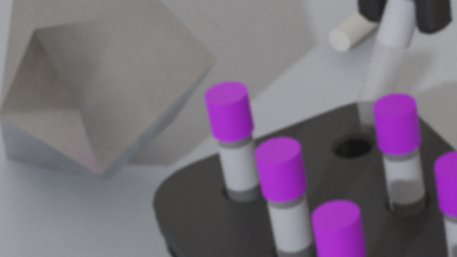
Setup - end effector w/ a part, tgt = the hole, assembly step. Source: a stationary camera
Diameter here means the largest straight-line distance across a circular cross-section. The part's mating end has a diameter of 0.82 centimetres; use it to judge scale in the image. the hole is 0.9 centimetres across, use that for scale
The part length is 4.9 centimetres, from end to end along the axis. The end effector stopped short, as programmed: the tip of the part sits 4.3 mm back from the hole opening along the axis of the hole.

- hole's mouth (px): (353, 145)
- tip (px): (365, 131)
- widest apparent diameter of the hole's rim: 37 px
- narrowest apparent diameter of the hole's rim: 20 px
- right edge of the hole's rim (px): (371, 142)
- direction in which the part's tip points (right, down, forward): [-0.32, 0.92, 0.24]
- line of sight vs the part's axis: 70°
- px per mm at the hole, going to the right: 4.1
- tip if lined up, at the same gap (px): (350, 131)
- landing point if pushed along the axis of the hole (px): (367, 145)

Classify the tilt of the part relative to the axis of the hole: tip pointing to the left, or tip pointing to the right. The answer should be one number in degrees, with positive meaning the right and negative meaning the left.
-24

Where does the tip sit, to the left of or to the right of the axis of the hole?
right

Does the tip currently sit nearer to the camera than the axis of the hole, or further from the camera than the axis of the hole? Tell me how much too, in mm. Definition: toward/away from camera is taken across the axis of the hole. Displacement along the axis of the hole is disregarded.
nearer, 0.8 mm

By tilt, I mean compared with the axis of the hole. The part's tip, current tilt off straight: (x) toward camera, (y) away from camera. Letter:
x

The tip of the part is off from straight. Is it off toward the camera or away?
toward
